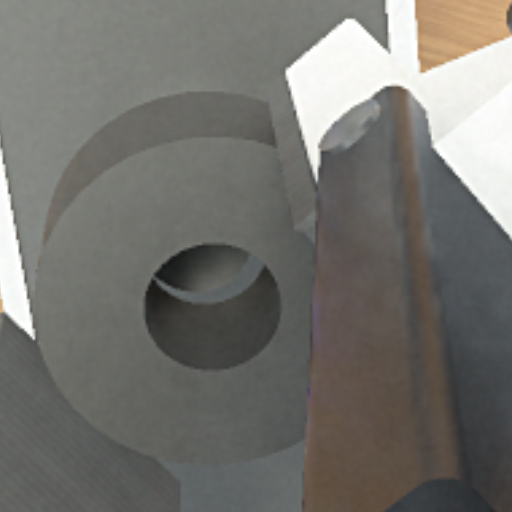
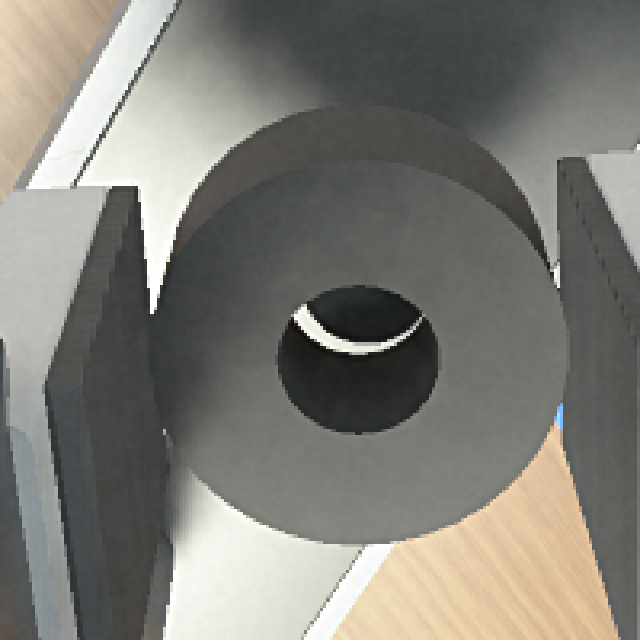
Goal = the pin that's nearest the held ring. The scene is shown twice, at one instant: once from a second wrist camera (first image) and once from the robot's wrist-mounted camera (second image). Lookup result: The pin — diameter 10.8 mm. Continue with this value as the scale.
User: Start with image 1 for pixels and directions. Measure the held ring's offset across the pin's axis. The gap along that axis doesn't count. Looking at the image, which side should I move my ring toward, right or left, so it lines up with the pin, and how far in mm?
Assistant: Left, 0.9 mm
